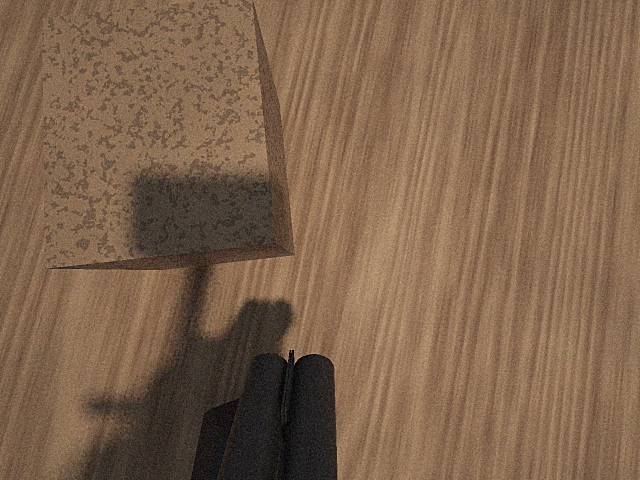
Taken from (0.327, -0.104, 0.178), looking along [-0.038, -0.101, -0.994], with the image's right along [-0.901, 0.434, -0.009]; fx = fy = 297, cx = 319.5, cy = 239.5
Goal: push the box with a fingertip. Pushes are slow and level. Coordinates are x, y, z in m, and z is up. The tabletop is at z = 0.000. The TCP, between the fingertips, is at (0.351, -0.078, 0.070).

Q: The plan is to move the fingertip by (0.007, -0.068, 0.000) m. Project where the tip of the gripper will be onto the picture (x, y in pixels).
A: (198, 206)

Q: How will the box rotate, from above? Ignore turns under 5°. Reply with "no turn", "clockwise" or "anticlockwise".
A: no turn

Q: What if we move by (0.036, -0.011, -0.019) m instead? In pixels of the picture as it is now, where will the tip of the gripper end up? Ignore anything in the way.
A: (207, 366)

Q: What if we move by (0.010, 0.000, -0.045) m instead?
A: (283, 348)

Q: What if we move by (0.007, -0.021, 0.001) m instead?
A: (249, 322)

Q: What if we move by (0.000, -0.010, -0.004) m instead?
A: (281, 339)
